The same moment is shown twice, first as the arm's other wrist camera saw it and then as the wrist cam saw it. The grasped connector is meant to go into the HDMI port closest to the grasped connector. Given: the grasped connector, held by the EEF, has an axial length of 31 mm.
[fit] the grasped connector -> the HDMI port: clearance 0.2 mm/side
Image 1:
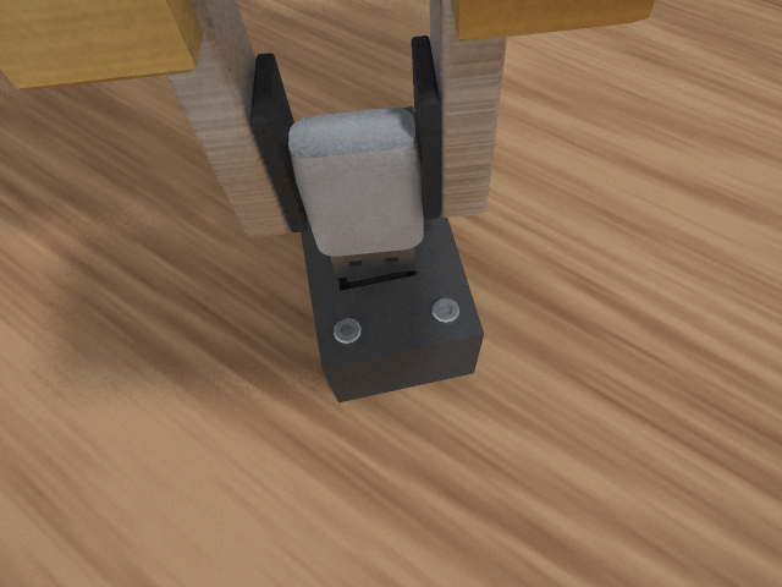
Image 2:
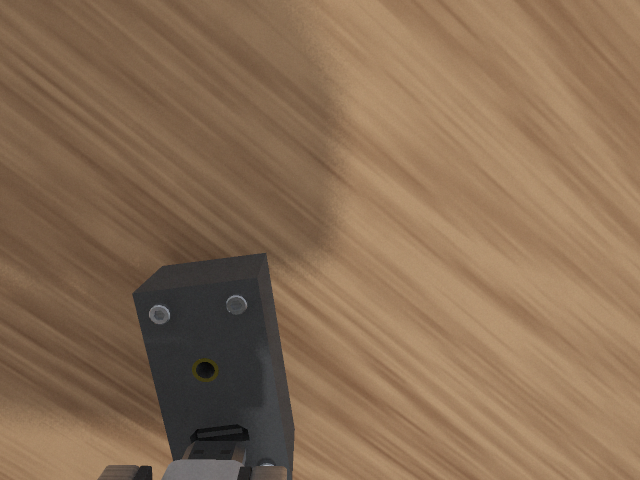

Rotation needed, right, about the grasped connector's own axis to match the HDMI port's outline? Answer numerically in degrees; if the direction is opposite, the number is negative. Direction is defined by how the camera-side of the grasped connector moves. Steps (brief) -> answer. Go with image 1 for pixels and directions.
Across its tip, its midline runs from x=336, y=268 to x=414, y=260
Matched to the HDMI port, that would run from x=337, y=272 to x=414, y=256
So it's rolled about 8° left
Answer: 8

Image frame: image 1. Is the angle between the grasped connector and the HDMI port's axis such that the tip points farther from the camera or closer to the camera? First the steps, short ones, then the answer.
Tip at x=375, y=264
30 mm back along its center line: x=352, y=136
If it were straight, that would be at x=357, y=146
The difference has a component of 11.4 px farther from the camera
At about 5.82 px/mm, that's 11.4 / 5.82 = 2.0 mm
Its tail end leans asin(2.0 / 30) = 4° that way, so its tip points closer to the camera
Answer: closer

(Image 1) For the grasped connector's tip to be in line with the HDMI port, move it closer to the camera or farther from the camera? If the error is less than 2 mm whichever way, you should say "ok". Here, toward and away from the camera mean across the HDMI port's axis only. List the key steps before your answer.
Image 1: tip at x=375, y=264, HDMI port at x=376, y=271
Image 2: tip at x=216, y=448, HDMI port at x=219, y=435
Let g be the gap along the axis, d the offset away from image 1's camera, and s the offset to the right in image 1
s ≈ 0.1 mm
In image 1 it looks 1.2 mm out along the axis: 0.5 g + 0.87 d = 1.2
In image 2 it looks 2.9 mm out along the axis: 0.63 g - 0.72 d - 0.28 s = 2.9
Solving: g = 3.8 mm, d = -0.8 mm
Answer: ok

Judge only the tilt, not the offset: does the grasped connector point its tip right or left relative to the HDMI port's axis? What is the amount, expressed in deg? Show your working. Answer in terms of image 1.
Tip at x=375, y=264
30 mm back along its center line: x=352, y=136
If it were straight, that would be at x=357, y=146
The difference has a component of 3.8 px left
At about 7.71 px/mm, that's 3.8 / 7.71 = 0.5 mm
Its tail end leans asin(0.5 / 30) = 1° that way, so its tip points right
Answer: 1° right
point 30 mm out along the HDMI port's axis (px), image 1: x=359, y=162
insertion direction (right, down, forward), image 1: [0.05, 0.46, 0.89]
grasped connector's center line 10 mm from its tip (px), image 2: x=206, y=478
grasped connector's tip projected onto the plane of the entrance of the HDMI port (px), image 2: x=219, y=437
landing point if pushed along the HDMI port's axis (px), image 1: x=377, y=274

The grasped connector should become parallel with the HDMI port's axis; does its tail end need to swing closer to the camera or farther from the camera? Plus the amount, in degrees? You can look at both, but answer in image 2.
3° farther
